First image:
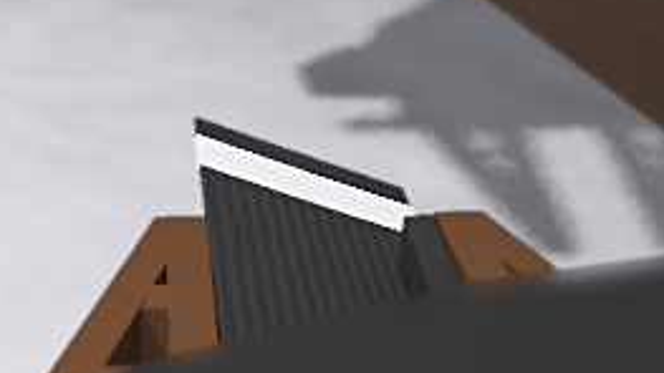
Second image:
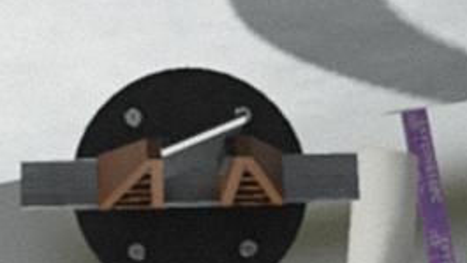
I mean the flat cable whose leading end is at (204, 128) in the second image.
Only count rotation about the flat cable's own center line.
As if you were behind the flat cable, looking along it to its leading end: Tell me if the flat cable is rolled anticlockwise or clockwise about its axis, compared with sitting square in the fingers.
clockwise
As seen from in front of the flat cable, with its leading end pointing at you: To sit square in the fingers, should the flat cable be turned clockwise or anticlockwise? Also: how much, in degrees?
clockwise, 21.3°
